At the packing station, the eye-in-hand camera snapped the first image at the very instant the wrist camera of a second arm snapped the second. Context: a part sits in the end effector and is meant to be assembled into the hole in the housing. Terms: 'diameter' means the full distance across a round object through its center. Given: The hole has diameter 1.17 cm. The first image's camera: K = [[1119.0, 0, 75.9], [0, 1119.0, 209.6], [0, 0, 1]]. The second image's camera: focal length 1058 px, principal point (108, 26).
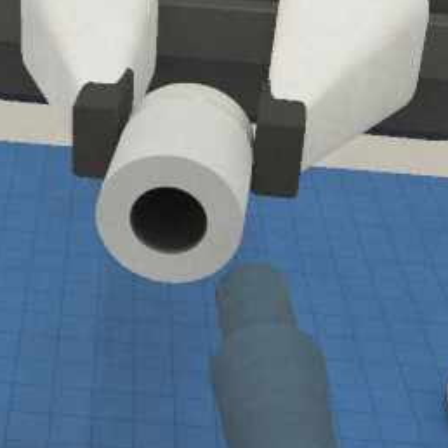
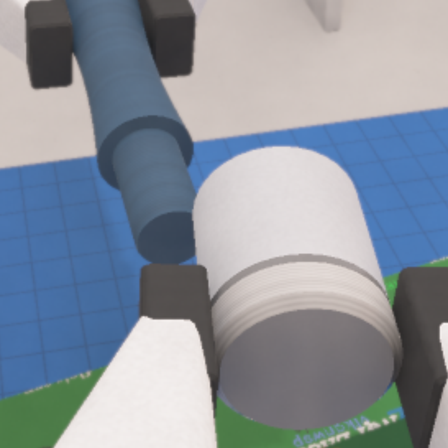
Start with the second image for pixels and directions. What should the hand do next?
Tilt the part's tail end 10° right and 3° away from the camera, pivoting on its tip. Shift the part 15 mm right and 6 mm toward the camera. Then slide it straight in.
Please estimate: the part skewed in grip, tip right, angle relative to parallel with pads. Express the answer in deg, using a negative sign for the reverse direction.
0
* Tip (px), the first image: (251, 290)
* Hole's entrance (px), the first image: (168, 220)
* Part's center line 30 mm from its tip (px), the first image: (275, 415)
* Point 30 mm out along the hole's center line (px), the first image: (139, 332)
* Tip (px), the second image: (172, 238)
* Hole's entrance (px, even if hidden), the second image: (275, 212)
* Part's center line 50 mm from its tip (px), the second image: (114, 58)
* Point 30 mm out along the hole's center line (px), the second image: (251, 94)
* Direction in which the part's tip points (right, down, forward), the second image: [0.17, 0.52, -0.84]
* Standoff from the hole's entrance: 4 mm
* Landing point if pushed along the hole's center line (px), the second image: (174, 257)
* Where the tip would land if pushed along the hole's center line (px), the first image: (253, 277)
